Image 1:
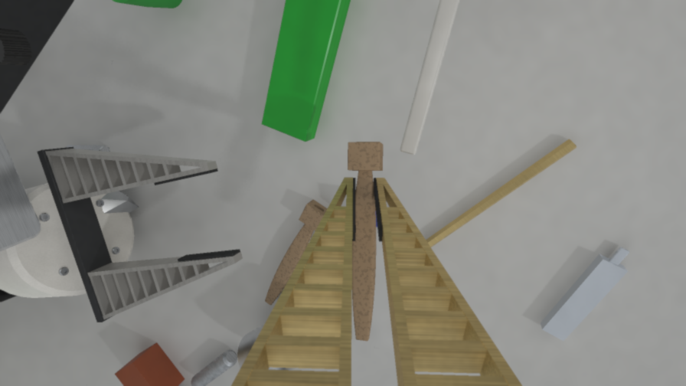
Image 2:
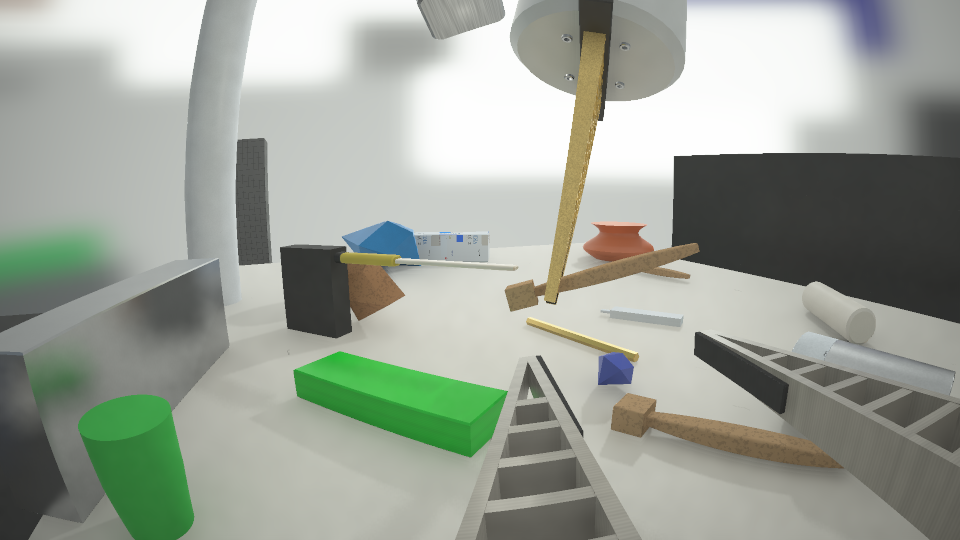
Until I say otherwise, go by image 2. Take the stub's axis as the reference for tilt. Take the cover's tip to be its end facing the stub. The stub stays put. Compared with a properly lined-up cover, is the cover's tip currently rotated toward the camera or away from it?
The tip is rotated 13° toward the camera.
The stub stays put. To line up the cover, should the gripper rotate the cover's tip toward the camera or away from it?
Rotate the tip 13° away from the camera.
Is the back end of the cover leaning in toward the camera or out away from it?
away
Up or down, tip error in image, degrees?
Down 19°
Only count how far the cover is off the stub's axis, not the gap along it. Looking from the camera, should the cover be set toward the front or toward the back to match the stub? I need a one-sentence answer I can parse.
It should be set toward the back.
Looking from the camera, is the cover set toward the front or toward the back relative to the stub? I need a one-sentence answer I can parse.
It is set toward the front.
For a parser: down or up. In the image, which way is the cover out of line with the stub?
down
